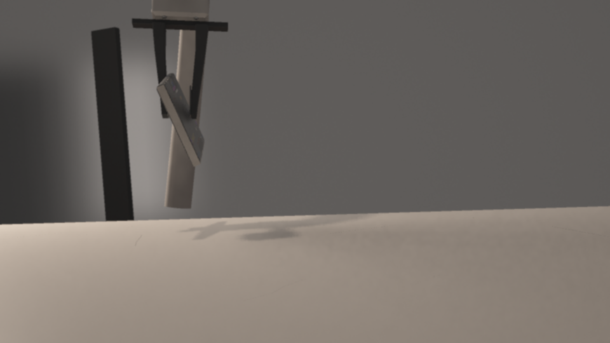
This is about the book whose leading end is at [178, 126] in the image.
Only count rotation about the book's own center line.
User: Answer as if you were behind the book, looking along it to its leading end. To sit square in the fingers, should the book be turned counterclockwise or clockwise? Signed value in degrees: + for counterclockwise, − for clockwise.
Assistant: 24

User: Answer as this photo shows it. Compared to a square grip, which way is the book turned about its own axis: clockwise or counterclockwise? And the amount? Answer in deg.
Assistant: 24° counterclockwise

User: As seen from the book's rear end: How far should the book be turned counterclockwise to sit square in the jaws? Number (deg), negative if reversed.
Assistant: 24
